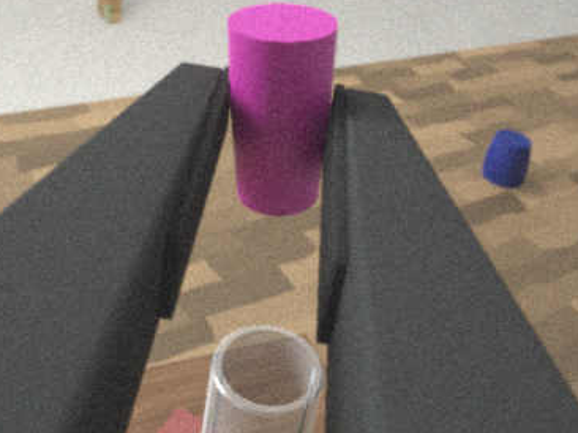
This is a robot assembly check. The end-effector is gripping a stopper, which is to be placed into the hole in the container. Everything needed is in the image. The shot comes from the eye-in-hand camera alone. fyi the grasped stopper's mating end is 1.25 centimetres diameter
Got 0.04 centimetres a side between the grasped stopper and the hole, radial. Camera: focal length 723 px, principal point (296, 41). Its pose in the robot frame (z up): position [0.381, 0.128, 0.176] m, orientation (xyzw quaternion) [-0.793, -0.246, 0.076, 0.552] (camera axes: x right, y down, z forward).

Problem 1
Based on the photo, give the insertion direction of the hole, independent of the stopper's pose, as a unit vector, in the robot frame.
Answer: [0.00, 0.00, -1.00]
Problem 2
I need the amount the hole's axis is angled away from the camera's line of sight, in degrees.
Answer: 44
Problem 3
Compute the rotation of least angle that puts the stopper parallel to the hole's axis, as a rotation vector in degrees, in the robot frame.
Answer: [-2, 6, 0]
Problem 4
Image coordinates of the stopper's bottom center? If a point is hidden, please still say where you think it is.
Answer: (277, 192)
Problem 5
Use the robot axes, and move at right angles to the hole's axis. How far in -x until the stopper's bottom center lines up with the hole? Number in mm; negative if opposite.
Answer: -4
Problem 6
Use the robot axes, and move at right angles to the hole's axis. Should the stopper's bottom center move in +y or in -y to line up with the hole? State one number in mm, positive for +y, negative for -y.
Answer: -2
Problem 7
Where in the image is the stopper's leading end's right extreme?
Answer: (318, 195)
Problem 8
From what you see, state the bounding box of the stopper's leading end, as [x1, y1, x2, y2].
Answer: [237, 170, 318, 216]
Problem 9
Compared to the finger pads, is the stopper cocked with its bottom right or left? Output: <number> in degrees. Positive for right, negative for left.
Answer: 7
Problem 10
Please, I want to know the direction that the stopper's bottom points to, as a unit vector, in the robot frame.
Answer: [0.11, 0.04, -0.99]
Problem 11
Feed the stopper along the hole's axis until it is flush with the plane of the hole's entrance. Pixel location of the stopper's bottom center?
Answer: (252, 342)
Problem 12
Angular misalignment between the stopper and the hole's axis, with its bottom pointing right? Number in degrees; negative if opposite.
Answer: 7
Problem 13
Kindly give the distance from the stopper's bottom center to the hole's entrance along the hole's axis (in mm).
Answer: 26
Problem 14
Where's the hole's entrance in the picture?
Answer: (268, 365)
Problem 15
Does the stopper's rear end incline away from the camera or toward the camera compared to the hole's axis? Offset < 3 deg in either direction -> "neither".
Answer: neither
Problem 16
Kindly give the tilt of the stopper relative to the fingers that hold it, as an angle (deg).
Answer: 90
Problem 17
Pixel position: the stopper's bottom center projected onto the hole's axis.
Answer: (296, 212)
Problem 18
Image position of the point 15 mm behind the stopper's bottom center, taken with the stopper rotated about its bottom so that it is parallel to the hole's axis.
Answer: (294, 91)
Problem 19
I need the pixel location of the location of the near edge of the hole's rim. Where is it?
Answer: (262, 405)
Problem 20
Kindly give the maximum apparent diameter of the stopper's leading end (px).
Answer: 81
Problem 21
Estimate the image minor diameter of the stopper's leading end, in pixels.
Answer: 45
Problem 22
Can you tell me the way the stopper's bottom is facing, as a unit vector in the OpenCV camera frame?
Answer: [-0.04, 0.93, 0.37]
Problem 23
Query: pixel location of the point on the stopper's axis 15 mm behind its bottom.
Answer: (280, 89)
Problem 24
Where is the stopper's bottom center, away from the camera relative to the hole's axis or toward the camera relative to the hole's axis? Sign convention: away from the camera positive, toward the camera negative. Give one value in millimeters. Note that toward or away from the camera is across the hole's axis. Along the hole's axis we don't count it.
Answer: 4
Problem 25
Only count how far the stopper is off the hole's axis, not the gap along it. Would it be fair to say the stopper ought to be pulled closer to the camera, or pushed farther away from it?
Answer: pulled
